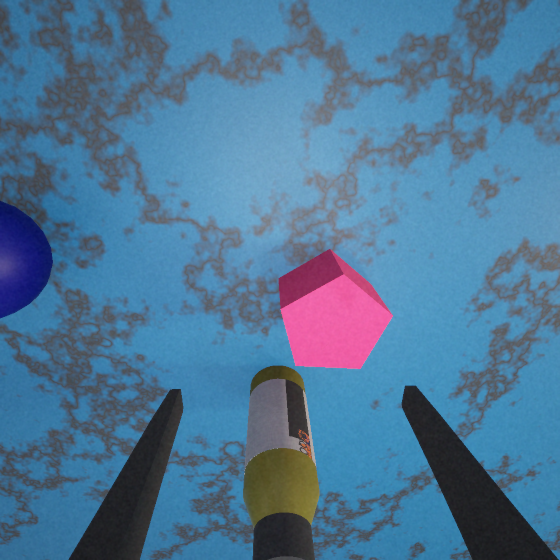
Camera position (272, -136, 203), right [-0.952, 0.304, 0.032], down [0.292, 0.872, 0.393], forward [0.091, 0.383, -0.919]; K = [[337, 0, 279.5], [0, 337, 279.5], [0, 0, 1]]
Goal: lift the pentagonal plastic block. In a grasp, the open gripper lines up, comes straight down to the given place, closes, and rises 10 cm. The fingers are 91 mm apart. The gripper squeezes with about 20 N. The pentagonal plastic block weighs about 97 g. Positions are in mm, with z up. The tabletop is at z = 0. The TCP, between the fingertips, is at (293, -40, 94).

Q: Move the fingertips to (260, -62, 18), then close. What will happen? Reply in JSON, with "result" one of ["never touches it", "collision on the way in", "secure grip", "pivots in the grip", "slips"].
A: {"result": "slips"}
